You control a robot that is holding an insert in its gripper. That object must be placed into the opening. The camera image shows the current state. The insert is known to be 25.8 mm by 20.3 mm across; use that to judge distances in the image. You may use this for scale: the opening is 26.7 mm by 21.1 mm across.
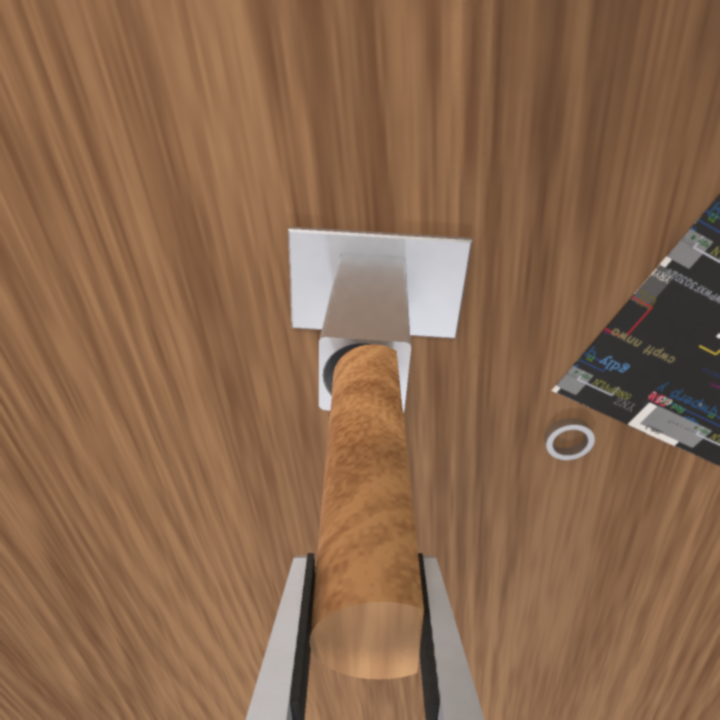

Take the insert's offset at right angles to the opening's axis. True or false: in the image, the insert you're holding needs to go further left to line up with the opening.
True
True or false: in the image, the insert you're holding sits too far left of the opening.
False
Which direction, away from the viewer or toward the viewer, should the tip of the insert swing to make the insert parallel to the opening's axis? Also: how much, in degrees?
toward, 1 degree
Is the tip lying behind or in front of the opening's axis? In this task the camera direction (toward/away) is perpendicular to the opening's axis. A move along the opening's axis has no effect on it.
in front
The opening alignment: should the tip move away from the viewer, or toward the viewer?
away
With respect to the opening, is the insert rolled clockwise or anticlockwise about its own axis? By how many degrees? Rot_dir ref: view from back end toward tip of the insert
anticlockwise, 3 degrees
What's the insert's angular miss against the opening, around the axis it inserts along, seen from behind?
3 degrees counterclockwise
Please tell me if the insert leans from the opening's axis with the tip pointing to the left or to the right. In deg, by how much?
left, 3 degrees
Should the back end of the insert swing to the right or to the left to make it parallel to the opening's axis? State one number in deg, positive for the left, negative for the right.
+3
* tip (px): (372, 378)
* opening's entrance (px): (363, 377)
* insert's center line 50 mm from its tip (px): (376, 495)
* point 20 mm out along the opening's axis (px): (359, 414)
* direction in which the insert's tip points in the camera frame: [0.00, -0.54, 0.84]
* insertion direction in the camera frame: [0.05, -0.54, 0.84]
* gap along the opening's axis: 7.1 mm
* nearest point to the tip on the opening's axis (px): (362, 390)
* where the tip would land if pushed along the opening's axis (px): (373, 366)
